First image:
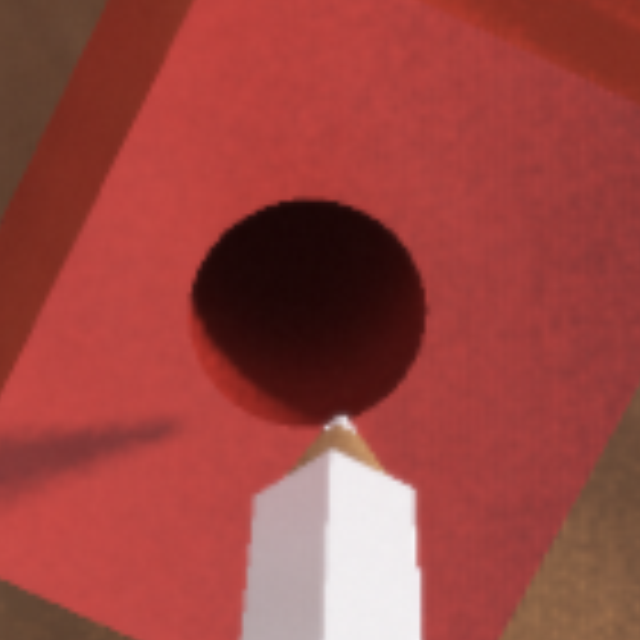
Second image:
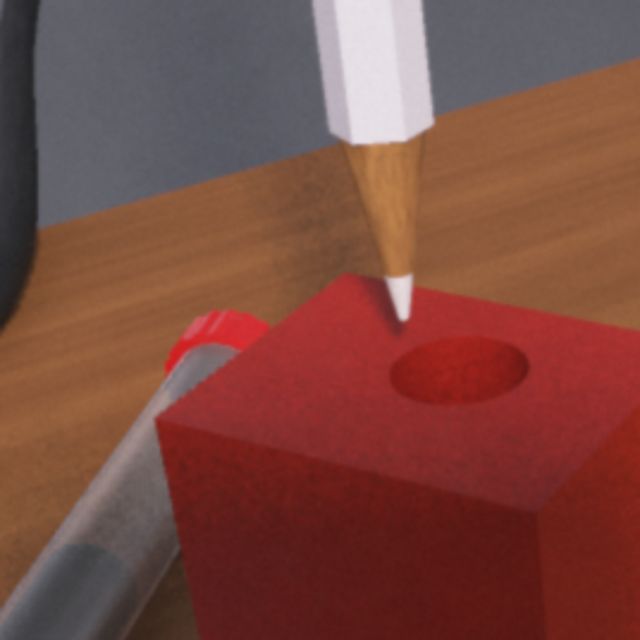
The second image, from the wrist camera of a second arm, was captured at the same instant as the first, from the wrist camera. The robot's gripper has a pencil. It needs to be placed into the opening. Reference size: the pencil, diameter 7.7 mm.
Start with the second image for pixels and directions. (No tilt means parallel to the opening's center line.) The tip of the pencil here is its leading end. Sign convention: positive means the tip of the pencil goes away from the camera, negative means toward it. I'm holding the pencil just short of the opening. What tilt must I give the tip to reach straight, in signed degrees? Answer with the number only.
4
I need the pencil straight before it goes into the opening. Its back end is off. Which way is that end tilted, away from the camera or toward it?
Away from the camera.
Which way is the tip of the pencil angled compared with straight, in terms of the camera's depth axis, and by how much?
Toward the camera, 4°
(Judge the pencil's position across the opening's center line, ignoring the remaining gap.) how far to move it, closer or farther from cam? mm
farther, 0.7 mm
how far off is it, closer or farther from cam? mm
closer, 0.7 mm
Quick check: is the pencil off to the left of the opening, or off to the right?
It's off to the left.
